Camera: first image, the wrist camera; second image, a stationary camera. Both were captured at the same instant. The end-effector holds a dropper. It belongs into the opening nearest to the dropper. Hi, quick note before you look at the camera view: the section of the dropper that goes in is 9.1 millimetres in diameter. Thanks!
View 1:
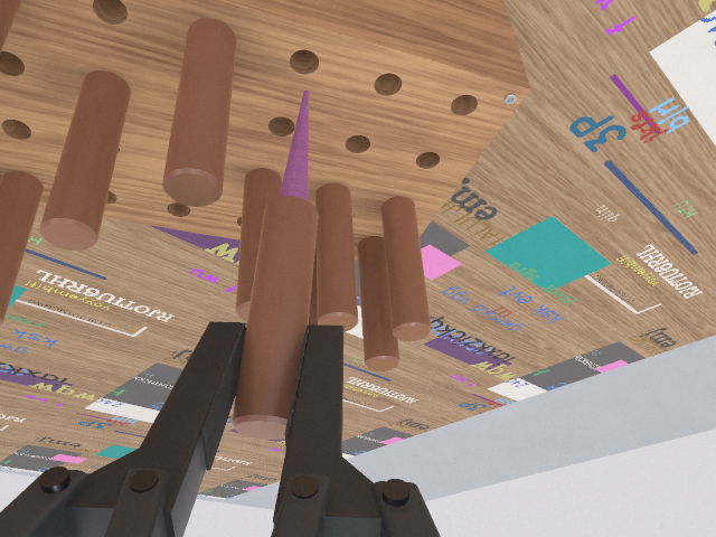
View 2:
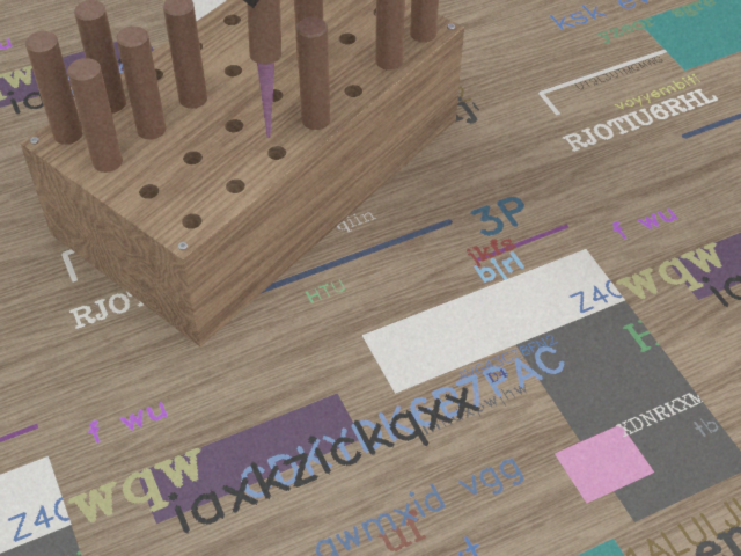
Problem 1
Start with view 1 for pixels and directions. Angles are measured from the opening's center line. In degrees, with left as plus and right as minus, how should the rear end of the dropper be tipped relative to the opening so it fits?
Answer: -5.0°
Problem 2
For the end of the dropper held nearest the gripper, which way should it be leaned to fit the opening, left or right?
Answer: right
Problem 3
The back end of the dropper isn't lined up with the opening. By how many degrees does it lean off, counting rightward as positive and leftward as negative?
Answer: -5.0°
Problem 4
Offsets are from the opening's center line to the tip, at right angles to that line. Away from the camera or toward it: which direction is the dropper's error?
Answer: Away from the camera.
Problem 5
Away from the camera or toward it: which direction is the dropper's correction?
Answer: Toward the camera.
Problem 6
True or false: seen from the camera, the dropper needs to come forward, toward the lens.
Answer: True
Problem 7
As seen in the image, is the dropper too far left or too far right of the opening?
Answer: Too far right
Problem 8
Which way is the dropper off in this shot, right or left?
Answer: It's off to the right.
